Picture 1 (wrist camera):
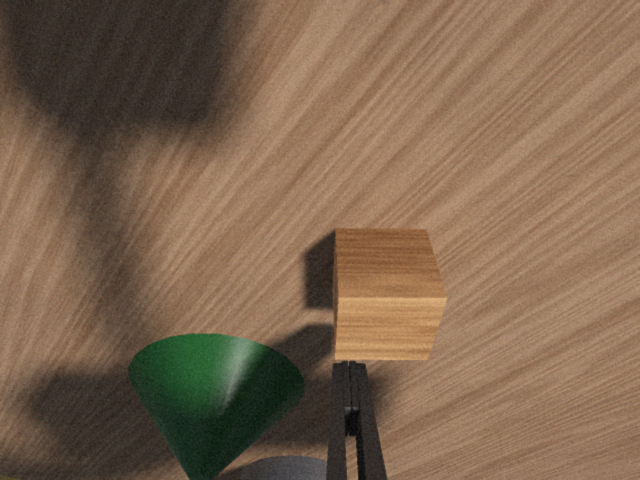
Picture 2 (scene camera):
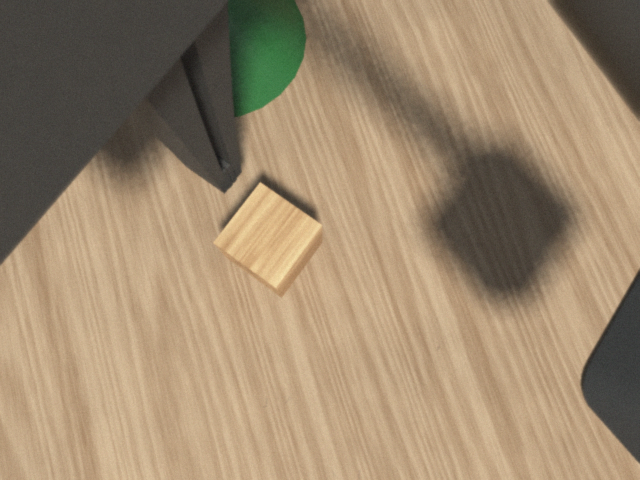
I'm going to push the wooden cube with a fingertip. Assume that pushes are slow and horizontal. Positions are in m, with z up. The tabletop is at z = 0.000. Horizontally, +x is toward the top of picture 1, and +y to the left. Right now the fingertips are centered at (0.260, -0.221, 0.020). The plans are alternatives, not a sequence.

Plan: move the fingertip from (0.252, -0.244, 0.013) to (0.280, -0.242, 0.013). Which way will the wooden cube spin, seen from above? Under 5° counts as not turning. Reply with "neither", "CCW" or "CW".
CCW

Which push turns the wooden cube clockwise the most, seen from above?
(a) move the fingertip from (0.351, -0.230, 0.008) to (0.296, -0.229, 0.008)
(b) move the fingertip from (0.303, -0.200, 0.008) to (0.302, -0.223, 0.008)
(b)

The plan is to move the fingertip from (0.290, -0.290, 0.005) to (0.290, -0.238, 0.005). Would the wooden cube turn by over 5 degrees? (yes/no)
no

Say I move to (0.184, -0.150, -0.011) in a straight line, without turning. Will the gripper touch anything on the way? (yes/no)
yes

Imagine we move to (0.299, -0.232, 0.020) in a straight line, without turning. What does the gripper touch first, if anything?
The wooden cube

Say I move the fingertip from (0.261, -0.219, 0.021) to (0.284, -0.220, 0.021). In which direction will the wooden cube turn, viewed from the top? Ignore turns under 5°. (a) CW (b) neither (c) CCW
a
